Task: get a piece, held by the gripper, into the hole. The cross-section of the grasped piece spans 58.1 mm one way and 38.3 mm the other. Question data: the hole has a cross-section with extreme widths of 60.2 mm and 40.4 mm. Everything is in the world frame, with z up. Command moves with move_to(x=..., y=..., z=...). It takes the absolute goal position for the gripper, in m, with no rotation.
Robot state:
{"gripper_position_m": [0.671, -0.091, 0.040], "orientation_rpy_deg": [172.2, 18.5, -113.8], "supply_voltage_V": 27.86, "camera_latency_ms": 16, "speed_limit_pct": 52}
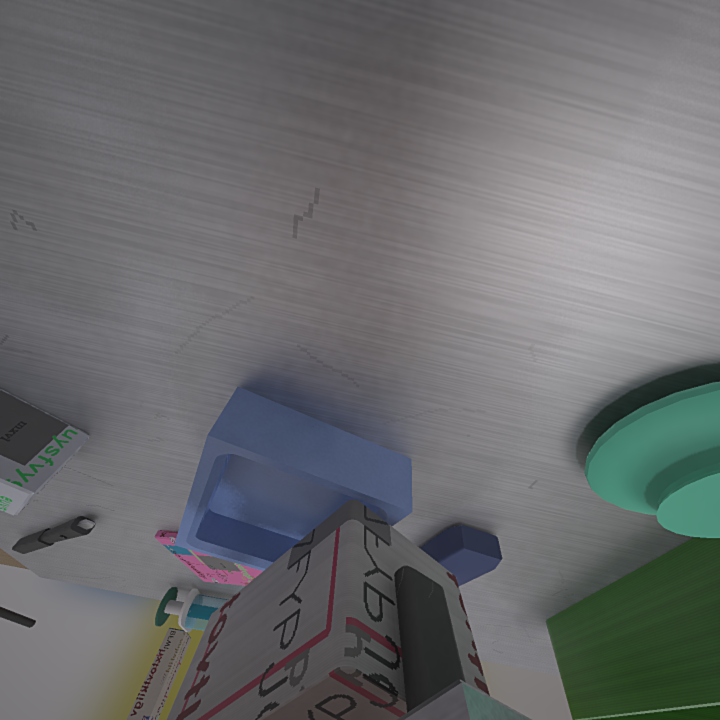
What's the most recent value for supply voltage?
27.86 V

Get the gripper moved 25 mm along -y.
move_to(x=0.671, y=-0.116, z=0.040)

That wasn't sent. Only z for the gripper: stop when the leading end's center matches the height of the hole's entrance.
move_to(x=0.671, y=-0.091, z=0.027)
